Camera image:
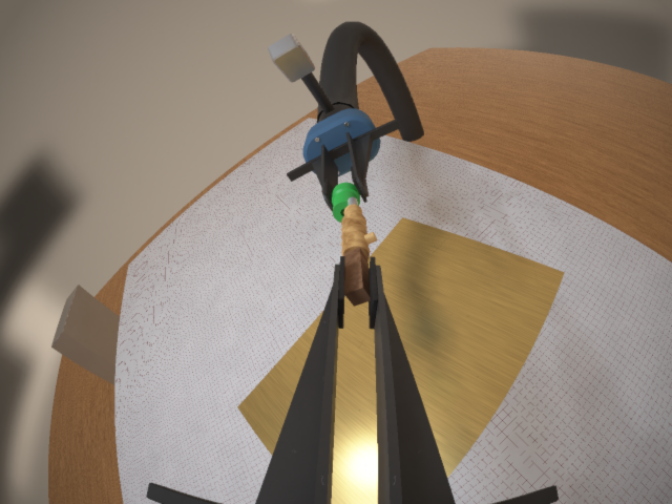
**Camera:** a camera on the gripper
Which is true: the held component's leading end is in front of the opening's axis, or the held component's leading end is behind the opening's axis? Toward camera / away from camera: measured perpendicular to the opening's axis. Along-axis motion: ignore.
in front
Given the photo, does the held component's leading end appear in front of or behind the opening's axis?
in front
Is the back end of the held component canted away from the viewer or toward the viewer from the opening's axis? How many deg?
toward, 0.9°
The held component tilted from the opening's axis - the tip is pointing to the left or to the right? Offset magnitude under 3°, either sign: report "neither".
neither
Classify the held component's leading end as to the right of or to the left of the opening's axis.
right
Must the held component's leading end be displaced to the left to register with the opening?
yes
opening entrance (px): [345, 212]
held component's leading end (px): [352, 200]
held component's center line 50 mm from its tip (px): [355, 250]
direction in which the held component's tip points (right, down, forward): [-0.01, -0.64, 0.77]
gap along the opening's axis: 2.1 mm
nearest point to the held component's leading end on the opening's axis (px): [345, 214]
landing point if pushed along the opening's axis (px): [352, 199]
